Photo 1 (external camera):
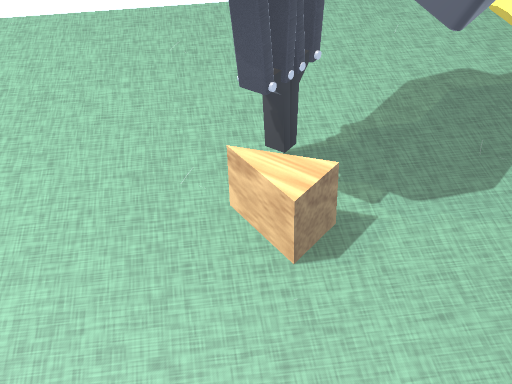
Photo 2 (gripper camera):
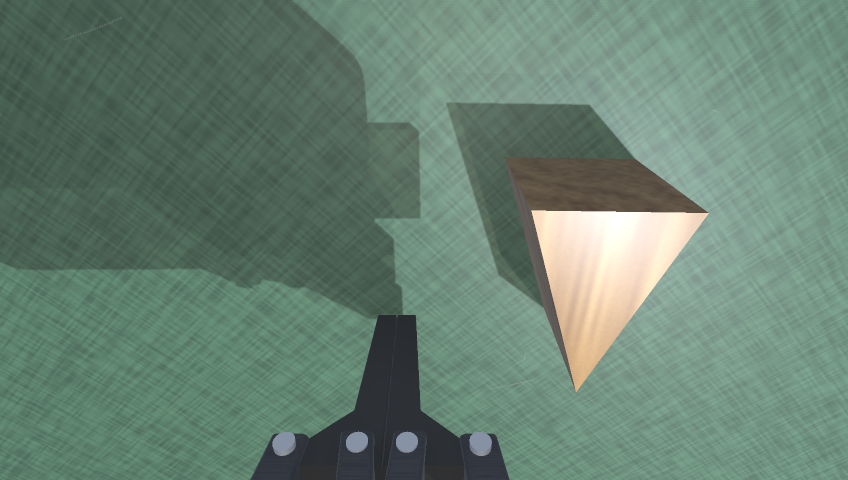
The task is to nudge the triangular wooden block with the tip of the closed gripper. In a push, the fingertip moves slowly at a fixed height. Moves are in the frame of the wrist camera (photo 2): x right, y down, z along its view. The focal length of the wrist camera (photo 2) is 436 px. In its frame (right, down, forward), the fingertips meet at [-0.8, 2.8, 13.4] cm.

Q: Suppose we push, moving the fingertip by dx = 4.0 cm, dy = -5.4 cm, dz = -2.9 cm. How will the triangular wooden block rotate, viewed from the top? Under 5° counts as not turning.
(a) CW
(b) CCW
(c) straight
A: a

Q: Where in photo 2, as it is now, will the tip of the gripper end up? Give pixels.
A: [557, 133]

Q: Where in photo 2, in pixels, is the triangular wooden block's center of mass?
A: [578, 243]

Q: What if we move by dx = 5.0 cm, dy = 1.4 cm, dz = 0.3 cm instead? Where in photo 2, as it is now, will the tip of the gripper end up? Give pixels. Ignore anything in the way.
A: [558, 373]

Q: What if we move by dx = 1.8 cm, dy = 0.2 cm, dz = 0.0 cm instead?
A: [457, 339]
